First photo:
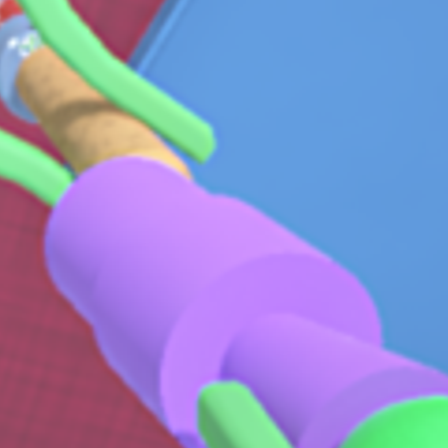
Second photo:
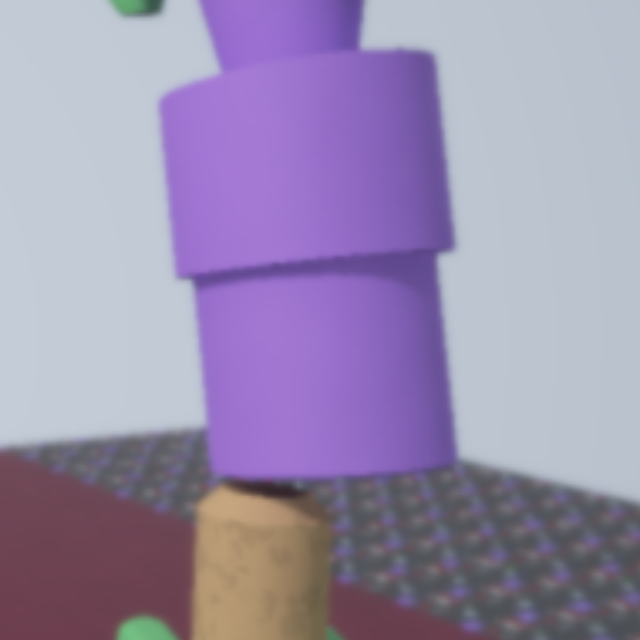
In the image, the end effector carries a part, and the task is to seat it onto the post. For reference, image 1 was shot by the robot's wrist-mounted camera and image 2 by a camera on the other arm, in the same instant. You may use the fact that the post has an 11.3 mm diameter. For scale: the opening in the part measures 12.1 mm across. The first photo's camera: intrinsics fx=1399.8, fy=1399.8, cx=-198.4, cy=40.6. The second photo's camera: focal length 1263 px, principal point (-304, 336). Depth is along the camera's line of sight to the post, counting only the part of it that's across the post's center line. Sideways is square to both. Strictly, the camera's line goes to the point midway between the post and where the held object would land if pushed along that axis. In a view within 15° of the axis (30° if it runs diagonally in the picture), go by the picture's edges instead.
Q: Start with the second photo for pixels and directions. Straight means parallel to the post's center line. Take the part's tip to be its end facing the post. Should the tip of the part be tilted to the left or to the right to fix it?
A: The tip should be tilted to the left.
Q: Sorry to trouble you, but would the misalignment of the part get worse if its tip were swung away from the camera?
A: No
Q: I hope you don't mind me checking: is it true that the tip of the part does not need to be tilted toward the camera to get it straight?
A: Yes
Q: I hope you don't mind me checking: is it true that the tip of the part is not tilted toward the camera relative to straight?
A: No
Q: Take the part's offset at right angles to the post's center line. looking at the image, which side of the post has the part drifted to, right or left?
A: right
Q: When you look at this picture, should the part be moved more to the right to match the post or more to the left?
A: left
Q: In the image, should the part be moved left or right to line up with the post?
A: Left
